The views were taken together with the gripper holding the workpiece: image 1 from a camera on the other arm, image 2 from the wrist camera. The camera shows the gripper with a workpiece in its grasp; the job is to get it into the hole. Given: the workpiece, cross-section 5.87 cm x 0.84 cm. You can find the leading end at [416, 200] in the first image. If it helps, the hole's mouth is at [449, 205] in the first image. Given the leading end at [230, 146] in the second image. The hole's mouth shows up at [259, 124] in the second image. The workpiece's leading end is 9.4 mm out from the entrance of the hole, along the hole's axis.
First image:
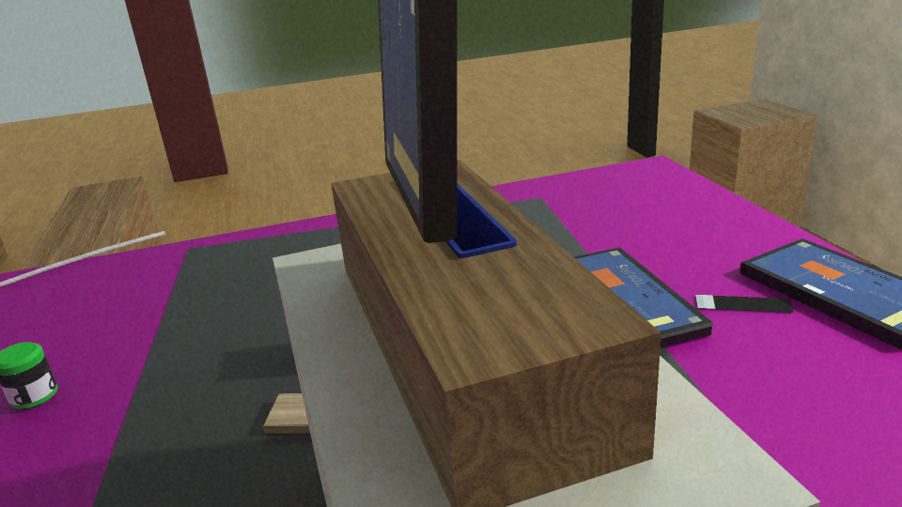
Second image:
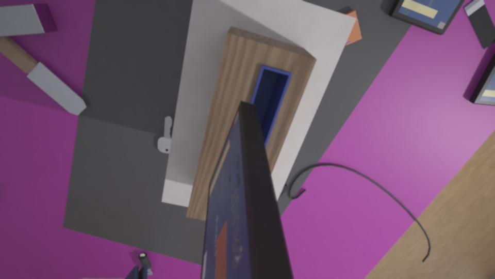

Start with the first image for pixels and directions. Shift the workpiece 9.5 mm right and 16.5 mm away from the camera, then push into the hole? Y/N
No. Tilt the workpiece's rear end 4° left, pivoting on its leading end. Roll it 5° counterclockwise, as seen from its rear end. Then make that move, and push it straight in.
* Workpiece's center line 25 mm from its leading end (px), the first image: [414, 113]
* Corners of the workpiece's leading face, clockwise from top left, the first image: [390, 168], [408, 166], [450, 240], [428, 243]
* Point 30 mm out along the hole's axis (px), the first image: [441, 111]
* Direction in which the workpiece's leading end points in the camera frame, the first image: [0.00, 0.89, 0.45]
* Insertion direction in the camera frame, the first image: [0.08, 0.89, 0.44]
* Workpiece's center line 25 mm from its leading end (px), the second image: [230, 174]
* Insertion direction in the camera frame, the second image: [0.00, -0.48, 0.88]
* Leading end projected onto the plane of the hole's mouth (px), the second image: [231, 138]
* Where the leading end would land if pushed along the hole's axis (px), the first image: [420, 230]
